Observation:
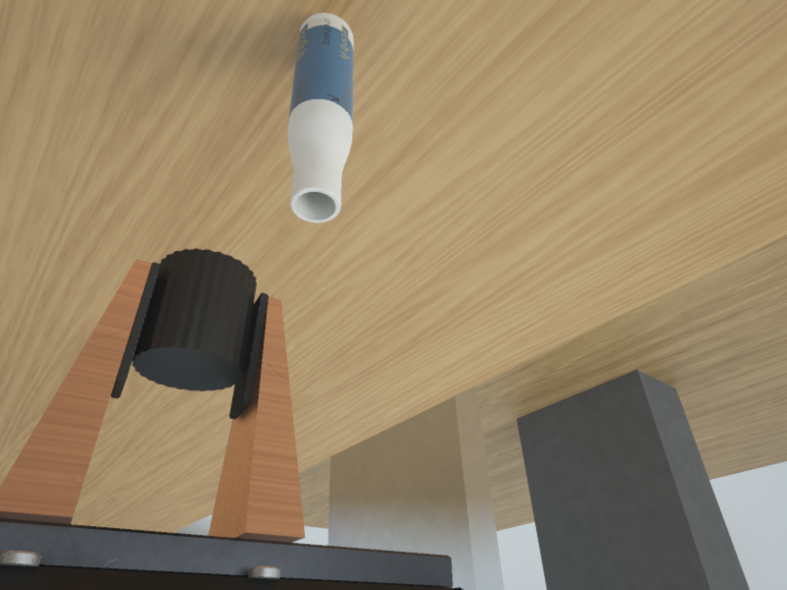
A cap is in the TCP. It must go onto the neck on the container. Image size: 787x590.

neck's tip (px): [315, 206]
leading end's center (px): [208, 277]
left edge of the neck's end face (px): [290, 202]
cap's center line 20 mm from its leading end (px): [191, 357]
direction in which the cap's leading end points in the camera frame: [-0.02, -0.84, 0.54]
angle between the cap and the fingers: 1 degree
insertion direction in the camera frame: [-0.04, -0.82, 0.57]
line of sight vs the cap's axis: 57 degrees
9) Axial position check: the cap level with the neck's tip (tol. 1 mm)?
no
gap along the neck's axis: 41.9 mm
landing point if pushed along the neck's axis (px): [233, 152]
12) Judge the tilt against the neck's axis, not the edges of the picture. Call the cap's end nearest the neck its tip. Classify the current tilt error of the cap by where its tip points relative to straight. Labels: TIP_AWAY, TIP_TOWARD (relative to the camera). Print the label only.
TIP_TOWARD
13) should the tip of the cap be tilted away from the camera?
yes
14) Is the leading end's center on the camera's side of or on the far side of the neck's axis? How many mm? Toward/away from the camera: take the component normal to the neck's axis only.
camera's side, 15.3 mm
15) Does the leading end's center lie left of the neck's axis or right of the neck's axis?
left
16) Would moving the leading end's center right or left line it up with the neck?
right
